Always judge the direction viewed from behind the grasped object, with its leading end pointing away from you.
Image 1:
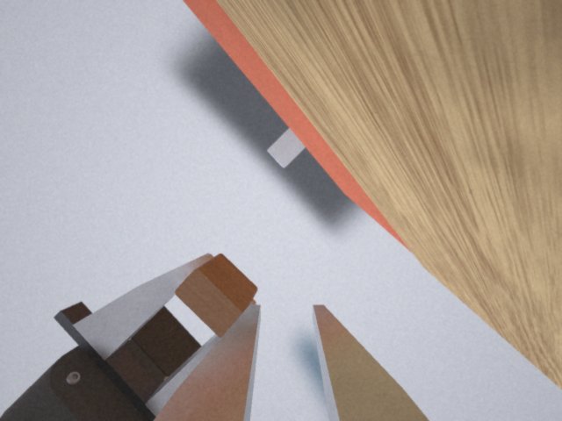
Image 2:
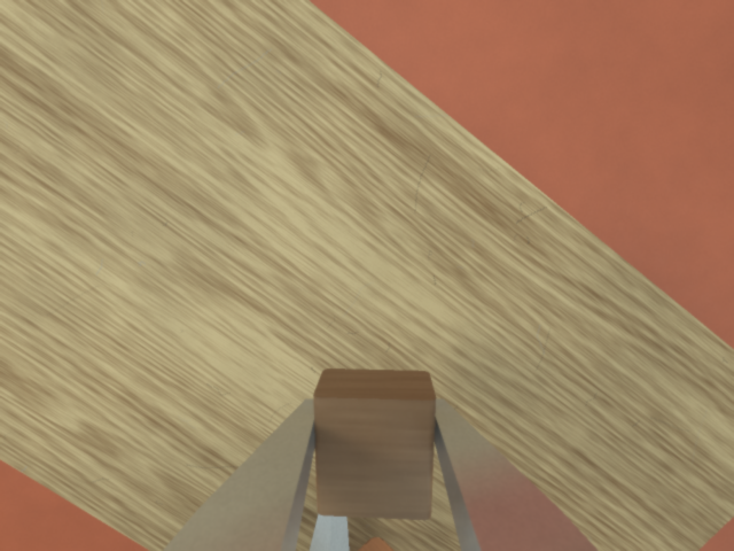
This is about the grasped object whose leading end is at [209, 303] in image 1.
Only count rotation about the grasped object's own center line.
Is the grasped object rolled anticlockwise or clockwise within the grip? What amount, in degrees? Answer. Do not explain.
3 deg clockwise
